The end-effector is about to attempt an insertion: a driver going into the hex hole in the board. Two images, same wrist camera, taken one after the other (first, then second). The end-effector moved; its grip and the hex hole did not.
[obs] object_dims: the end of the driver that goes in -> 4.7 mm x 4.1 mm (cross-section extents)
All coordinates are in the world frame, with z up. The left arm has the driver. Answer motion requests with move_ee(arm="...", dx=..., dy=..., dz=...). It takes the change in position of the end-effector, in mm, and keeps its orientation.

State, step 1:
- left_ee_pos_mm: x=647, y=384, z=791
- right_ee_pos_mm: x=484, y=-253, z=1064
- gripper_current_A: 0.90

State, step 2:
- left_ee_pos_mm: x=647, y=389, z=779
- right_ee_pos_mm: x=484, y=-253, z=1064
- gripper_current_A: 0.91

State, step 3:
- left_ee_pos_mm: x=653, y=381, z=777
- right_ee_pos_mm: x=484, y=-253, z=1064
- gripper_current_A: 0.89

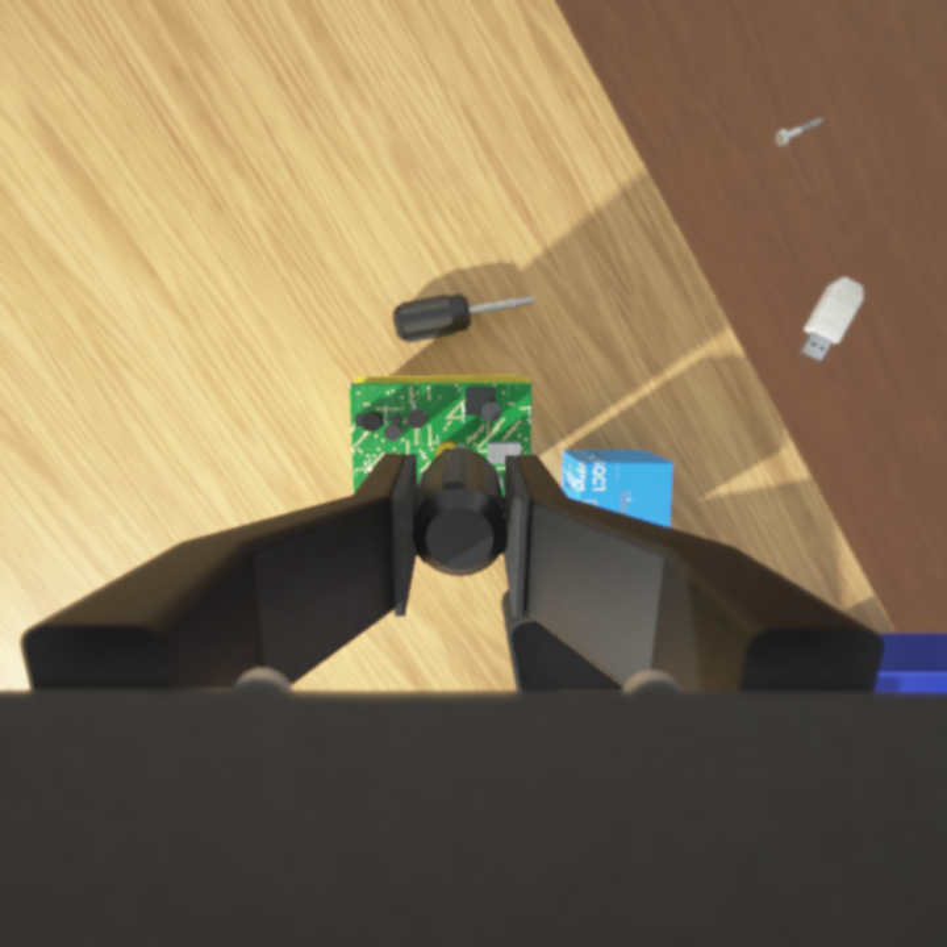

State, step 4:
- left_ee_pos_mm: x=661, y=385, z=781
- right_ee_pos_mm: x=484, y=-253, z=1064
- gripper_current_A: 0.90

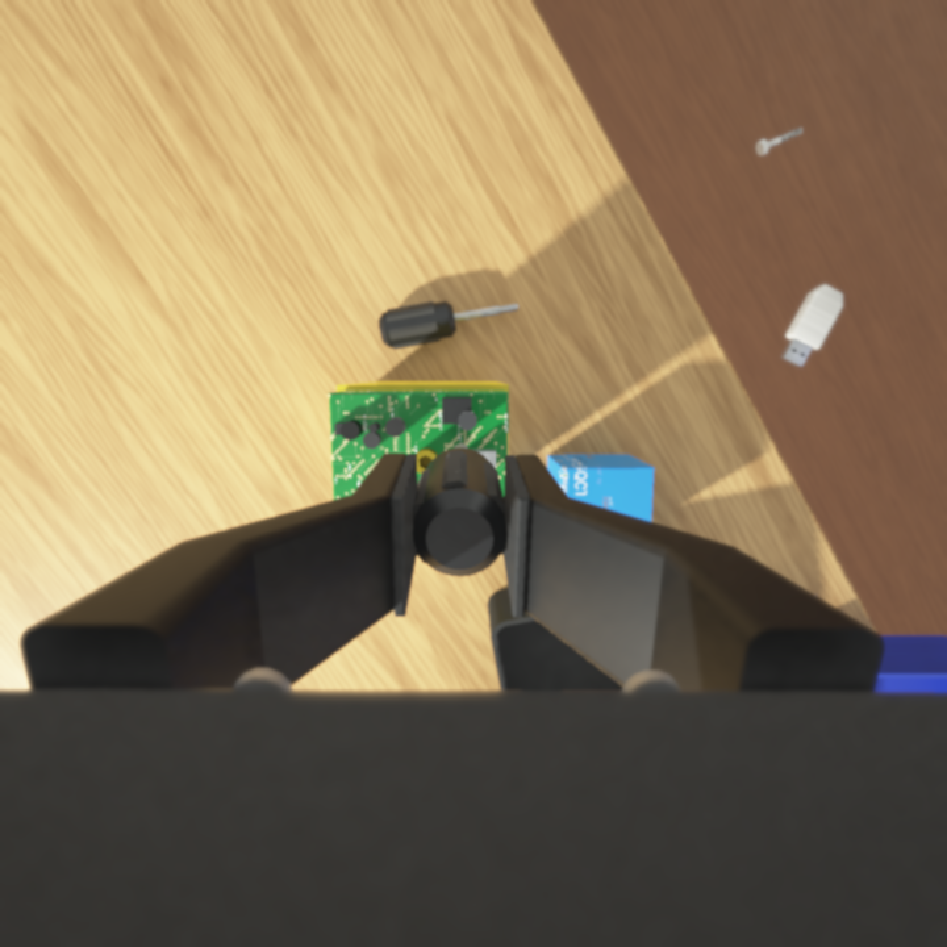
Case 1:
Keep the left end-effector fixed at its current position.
move_ee(arm="left", dx=0, dy=0, dz=0)
